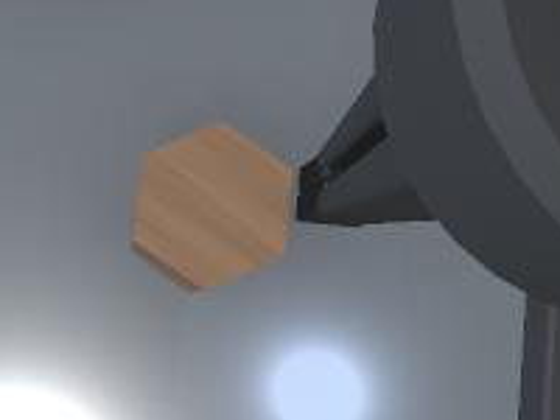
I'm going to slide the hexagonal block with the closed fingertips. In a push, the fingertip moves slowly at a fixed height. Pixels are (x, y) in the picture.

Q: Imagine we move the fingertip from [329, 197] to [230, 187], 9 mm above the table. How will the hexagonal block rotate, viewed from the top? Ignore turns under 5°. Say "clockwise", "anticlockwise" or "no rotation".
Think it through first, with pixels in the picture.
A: In the picture, it goes mostly left.
The center of mass is at [203, 213]. Projected to the push's height, it's at [198, 218].
The push's line passes above the center of mass.
Pushing left, above the center of mass, turns it counterclockwise.
Answer: anticlockwise
